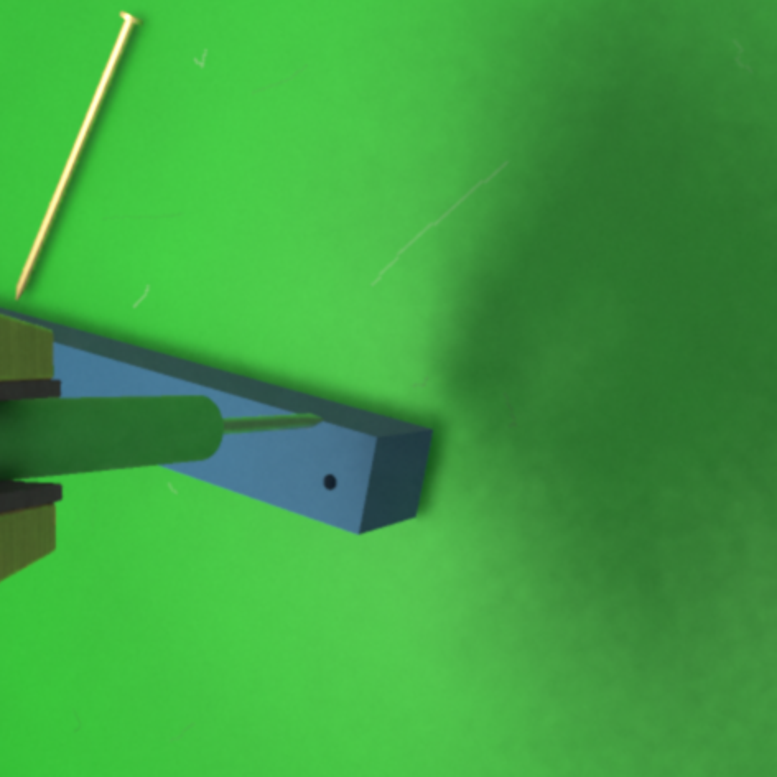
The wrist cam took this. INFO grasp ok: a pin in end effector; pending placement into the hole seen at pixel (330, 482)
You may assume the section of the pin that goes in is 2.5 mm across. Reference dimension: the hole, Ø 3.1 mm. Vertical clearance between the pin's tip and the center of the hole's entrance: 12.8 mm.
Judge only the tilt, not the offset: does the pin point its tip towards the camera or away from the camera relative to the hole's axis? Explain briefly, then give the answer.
If it were straight, the pin would be seen about 35° from end-on
It's seen about 38° from end-on
Its tail end leans 38 - 35 = 3° away from the camera, so its tip points towards the camera
=> towards

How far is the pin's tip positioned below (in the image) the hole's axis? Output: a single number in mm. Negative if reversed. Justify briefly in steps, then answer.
Tip at (323, 420), hole at (330, 482)
Gap along the axis ≈ 12.8 mm
Pushed straight in, it lands at (363, 416)
Its miss has a component of 60.2 px up in the image
Scale that way ≈ 5.35 px/mm
Offset = 60.2 / 5.35 = 11.3 mm
=> -11.3

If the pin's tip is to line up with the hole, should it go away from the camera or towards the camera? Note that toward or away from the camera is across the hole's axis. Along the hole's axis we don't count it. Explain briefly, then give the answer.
Tip at (323, 420), hole at (330, 482)
Gap along the axis ≈ 12.8 mm
Pushed straight in, it lands at (363, 416)
Its miss has a component of 42.1 px towards the camera
Scale that way ≈ 4.5 px/mm
Offset = 42.1 / 4.5 = 9.4 mm
=> away

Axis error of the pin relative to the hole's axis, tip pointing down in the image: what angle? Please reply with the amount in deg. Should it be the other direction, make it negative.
1
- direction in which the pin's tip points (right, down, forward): [0.47, 0.03, 0.88]
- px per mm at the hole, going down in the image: 5.3
